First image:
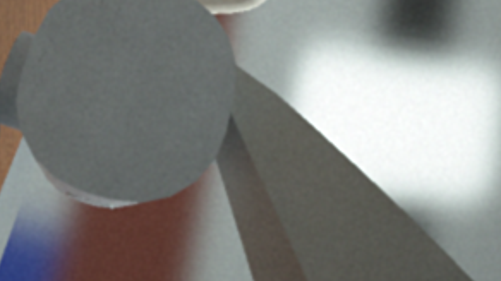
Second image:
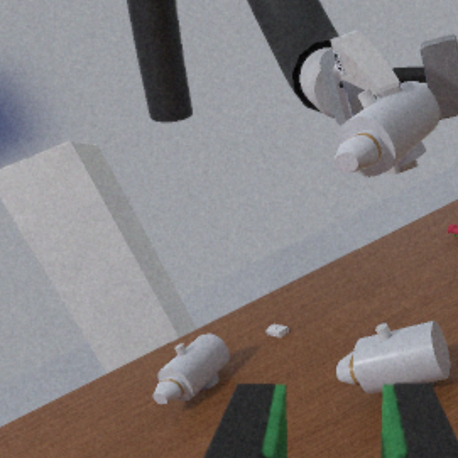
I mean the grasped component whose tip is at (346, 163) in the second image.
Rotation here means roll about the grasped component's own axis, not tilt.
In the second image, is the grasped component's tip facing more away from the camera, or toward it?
Toward

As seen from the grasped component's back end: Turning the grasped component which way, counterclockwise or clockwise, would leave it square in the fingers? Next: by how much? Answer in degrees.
Counterclockwise, 19°
